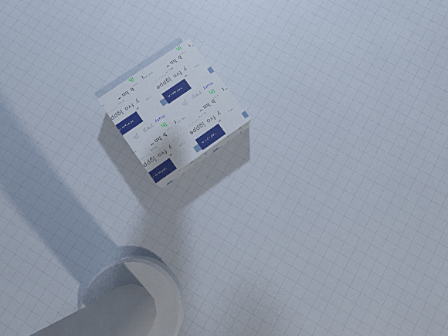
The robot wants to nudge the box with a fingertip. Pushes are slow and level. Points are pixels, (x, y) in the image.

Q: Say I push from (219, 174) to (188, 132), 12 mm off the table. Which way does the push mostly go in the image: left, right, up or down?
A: up

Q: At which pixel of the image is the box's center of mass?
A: (175, 113)

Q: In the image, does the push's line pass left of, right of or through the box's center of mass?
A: Through it

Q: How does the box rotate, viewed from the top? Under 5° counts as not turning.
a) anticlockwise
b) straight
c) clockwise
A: b
